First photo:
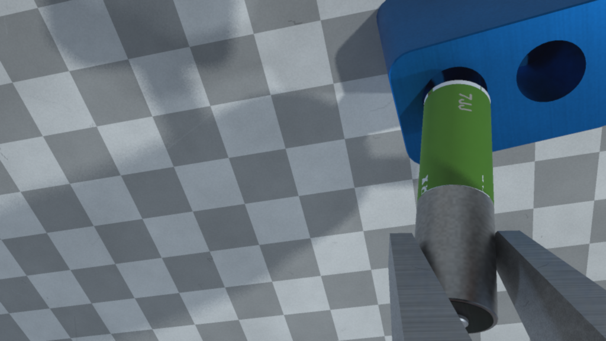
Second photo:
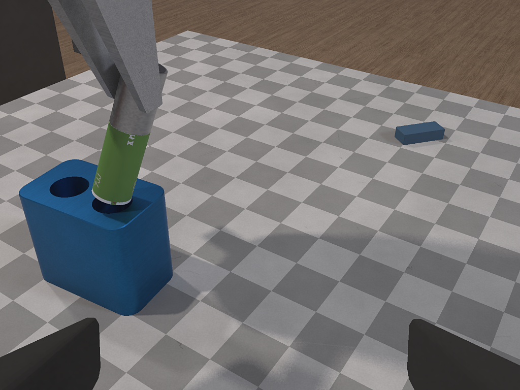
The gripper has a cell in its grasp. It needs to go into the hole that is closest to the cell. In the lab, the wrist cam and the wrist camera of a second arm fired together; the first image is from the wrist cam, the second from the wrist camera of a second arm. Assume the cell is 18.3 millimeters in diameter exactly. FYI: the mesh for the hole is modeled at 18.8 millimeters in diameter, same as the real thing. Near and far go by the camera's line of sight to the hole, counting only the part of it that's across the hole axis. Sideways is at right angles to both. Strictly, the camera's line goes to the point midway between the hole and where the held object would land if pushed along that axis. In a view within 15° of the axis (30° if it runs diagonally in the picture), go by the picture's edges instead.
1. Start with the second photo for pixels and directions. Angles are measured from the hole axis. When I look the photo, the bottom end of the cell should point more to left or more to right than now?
right
